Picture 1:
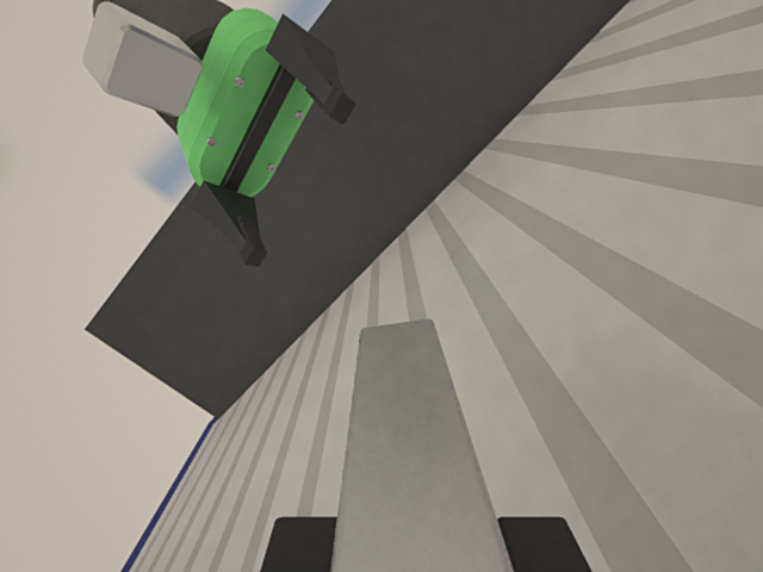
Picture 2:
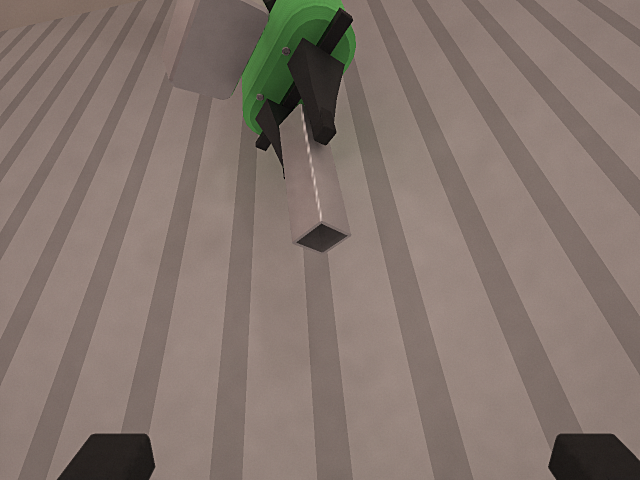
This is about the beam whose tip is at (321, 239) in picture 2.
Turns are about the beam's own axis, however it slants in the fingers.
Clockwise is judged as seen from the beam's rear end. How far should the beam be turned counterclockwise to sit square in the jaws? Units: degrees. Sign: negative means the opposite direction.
-9
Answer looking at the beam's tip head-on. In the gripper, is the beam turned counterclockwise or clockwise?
clockwise
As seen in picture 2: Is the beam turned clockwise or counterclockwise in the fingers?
clockwise
